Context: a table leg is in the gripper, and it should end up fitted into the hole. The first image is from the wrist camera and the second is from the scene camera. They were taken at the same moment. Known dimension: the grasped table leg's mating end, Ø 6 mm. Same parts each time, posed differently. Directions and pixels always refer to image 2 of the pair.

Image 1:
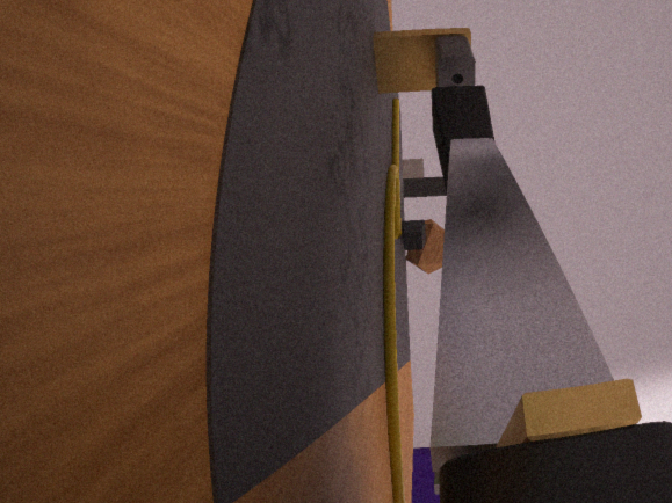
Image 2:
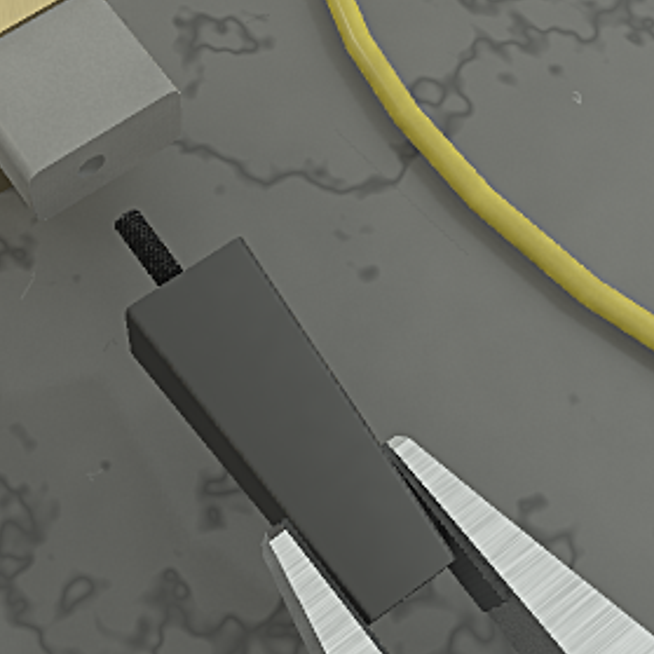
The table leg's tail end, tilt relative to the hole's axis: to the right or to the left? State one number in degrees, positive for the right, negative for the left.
0
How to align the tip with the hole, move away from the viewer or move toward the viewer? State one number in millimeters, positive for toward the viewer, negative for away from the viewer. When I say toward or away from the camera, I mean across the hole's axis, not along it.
3.0
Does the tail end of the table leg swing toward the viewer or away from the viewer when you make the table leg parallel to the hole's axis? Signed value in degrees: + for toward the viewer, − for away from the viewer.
0
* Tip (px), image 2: (126, 218)
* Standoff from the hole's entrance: 12.0 mm

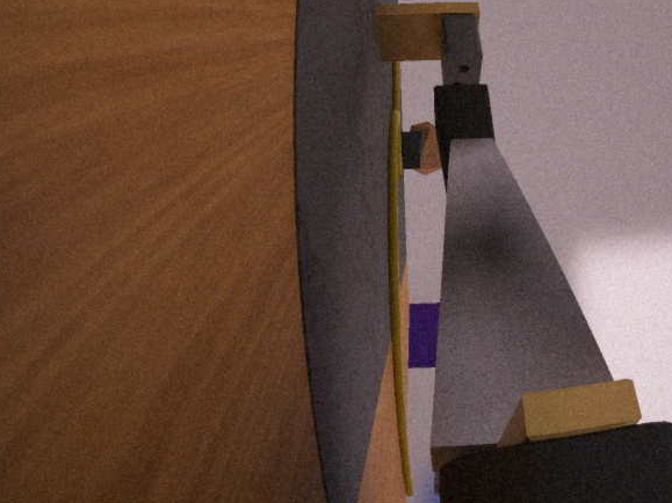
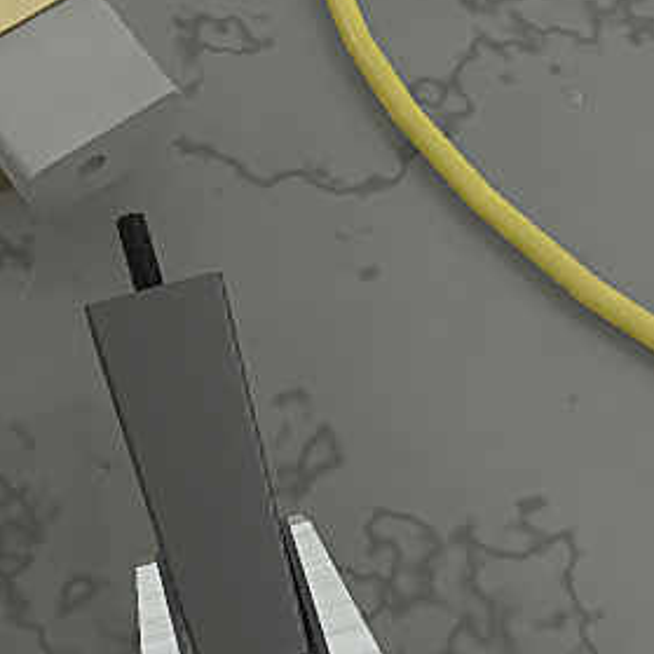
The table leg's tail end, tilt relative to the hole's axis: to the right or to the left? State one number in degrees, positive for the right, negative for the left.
-19
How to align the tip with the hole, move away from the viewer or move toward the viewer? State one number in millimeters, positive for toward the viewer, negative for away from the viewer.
4.2
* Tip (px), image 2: (130, 218)
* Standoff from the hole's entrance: 12.0 mm

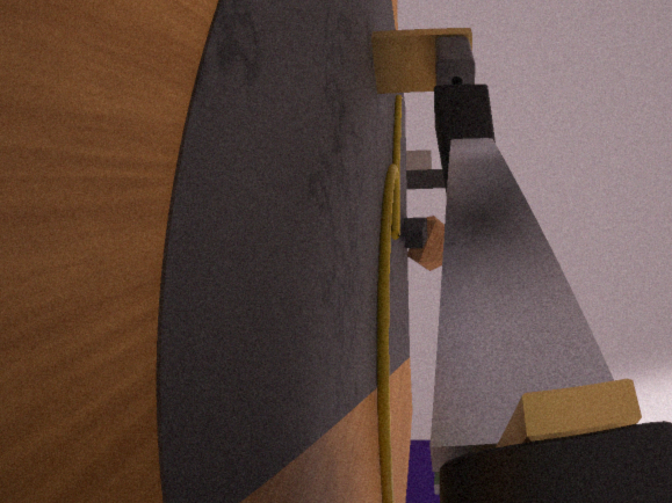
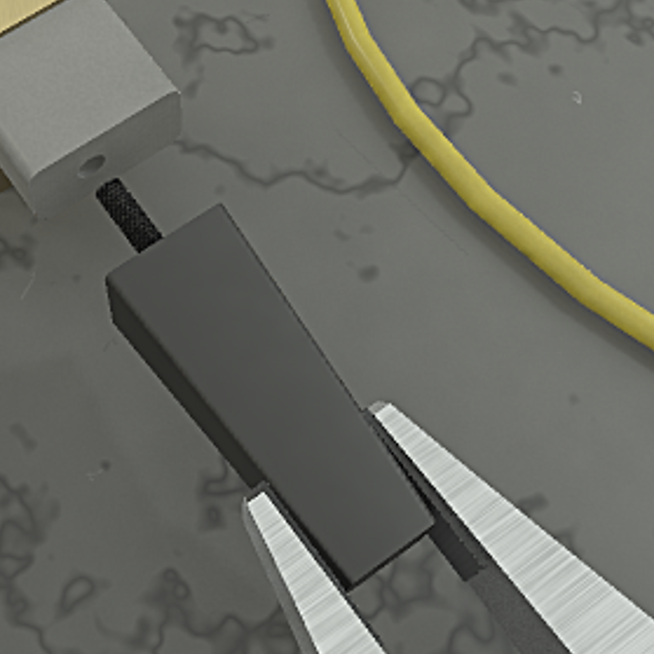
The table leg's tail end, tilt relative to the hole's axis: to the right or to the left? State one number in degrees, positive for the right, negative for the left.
0
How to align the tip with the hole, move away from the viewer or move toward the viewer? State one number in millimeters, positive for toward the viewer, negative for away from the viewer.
0.0
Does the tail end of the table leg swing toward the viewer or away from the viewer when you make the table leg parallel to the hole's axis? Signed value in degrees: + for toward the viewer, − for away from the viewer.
0
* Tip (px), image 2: (107, 187)
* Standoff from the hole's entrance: 5.6 mm

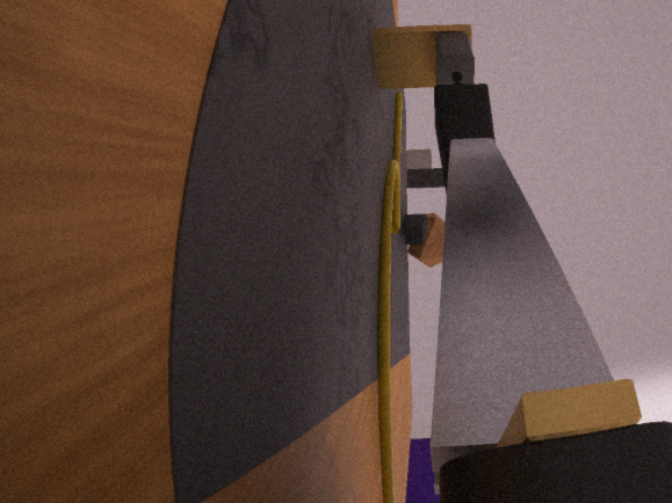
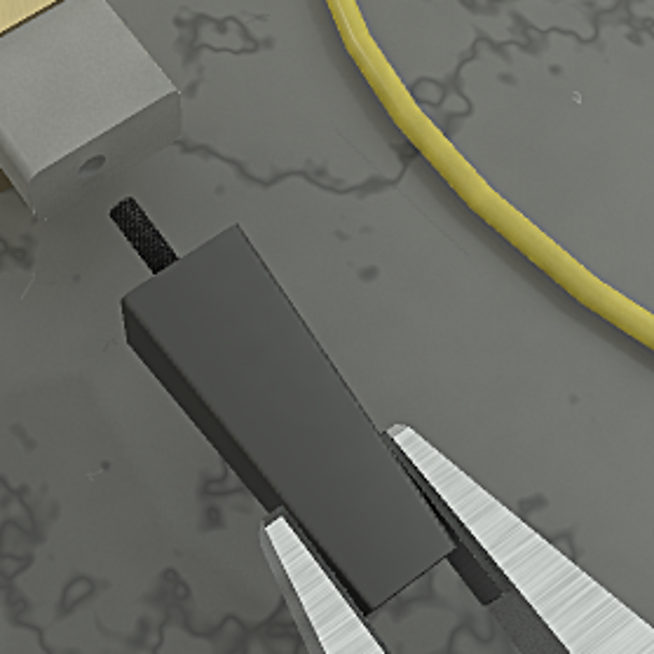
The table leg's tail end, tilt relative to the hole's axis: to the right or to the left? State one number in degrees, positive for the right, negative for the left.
0
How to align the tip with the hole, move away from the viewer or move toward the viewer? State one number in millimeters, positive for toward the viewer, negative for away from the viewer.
0.2
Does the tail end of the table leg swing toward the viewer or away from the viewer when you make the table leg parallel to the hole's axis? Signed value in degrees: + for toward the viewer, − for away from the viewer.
0
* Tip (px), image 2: (121, 206)
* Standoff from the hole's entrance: 10.6 mm

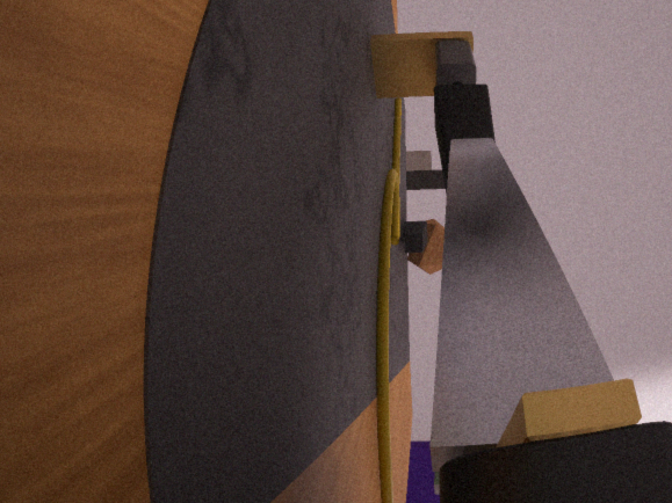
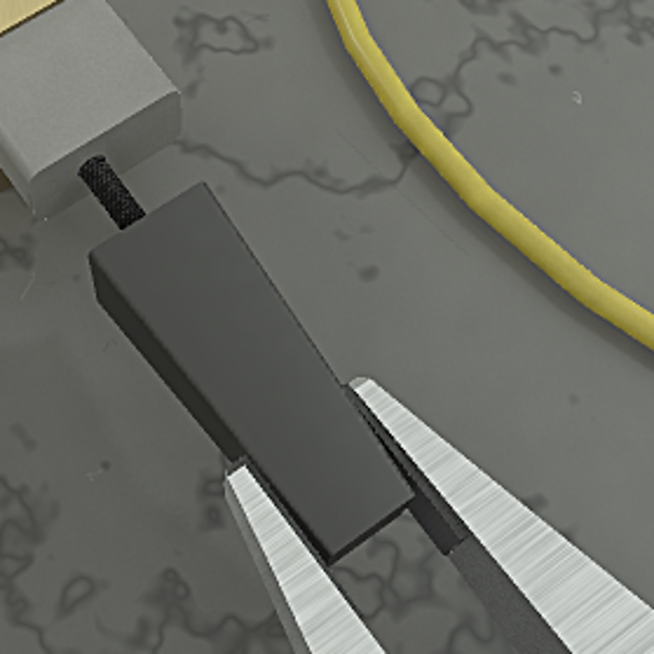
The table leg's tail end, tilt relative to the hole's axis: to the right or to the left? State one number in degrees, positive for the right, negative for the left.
0
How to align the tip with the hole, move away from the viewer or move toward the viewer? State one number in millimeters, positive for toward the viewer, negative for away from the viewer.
0.0
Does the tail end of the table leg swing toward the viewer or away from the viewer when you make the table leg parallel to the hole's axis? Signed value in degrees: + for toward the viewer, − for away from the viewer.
0
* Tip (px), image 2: (91, 167)
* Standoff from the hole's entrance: 0.1 mm

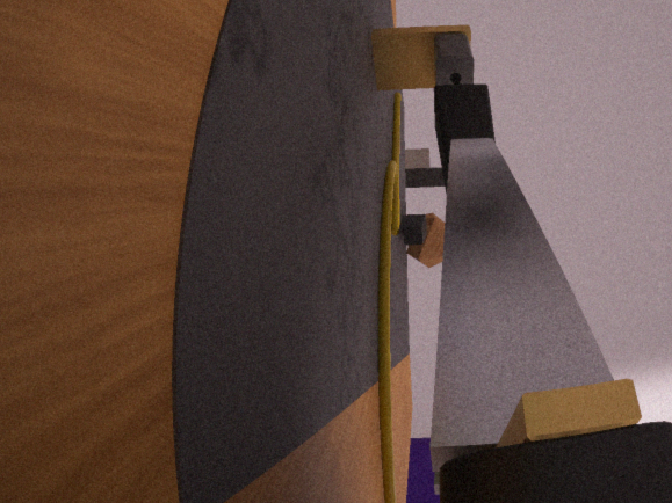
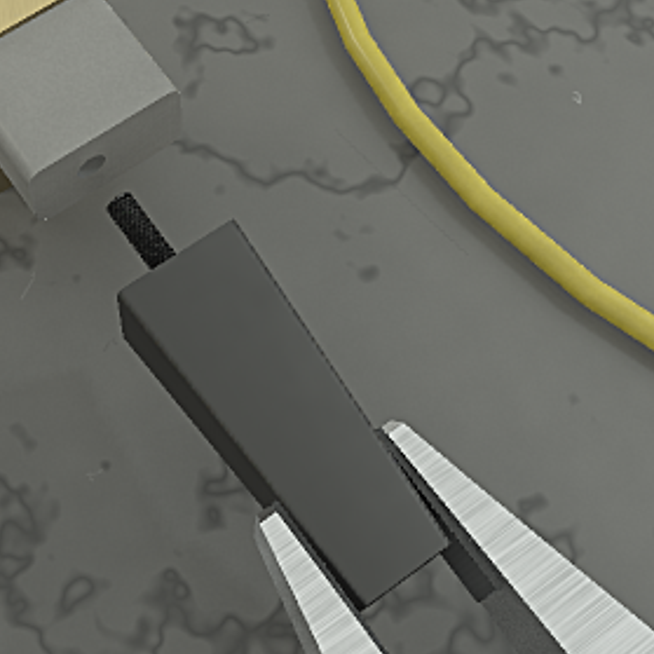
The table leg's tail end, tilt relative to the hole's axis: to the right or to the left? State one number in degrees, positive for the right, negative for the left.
0
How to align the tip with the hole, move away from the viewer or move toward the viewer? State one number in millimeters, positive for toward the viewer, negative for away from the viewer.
-0.1
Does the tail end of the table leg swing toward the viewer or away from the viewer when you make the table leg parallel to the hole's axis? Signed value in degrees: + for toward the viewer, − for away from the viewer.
0
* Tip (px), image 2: (118, 201)
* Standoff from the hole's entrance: 9.6 mm
